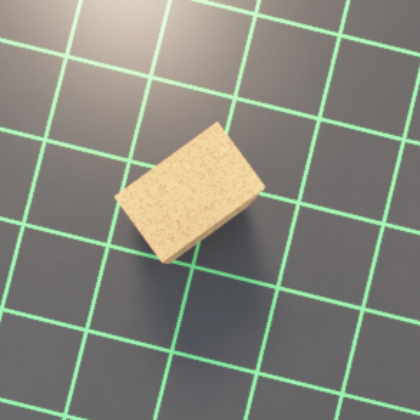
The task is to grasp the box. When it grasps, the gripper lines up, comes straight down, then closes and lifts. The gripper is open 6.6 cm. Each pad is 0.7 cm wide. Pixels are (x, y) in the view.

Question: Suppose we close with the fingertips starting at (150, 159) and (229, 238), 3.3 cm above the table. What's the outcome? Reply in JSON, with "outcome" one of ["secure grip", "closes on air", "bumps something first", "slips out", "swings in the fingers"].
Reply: {"outcome": "secure grip"}
